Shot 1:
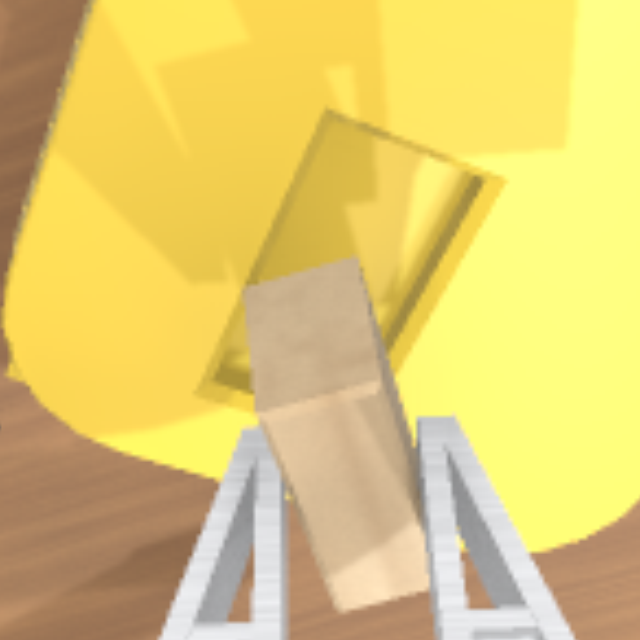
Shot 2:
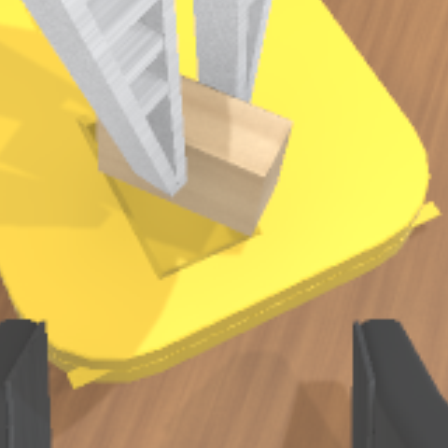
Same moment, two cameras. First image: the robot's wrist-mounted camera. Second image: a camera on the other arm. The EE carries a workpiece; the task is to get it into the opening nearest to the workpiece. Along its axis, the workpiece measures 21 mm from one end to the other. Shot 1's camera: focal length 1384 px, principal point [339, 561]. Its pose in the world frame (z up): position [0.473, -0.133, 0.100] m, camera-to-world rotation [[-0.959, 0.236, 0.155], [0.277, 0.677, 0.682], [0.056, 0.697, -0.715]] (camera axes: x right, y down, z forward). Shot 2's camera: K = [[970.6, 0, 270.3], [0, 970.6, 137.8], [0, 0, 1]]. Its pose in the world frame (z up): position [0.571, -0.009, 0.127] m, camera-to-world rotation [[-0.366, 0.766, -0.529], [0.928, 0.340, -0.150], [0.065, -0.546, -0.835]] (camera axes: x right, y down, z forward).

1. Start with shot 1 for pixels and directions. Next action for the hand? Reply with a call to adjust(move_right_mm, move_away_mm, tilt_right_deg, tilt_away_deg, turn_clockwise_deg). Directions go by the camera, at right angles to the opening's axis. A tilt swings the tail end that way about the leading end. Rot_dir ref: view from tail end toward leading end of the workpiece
adjust(1.5, -6.2, -3, -3, 39)

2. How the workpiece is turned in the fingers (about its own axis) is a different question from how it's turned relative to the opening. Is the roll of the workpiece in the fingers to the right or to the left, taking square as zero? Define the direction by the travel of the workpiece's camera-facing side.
left

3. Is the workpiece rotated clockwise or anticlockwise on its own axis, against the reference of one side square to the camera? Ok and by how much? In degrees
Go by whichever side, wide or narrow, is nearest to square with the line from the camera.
7° anticlockwise
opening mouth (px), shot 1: [342, 293]
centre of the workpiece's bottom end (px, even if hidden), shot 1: [336, 375]
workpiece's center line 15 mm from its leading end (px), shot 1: [352, 469]
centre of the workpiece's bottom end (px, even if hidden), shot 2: [188, 179]
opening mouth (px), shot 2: [165, 173]
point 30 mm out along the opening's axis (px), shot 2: [161, 75]
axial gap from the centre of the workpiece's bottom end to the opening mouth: 6.0 mm
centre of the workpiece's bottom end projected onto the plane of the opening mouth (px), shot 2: [188, 196]
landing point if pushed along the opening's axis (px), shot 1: [333, 342]
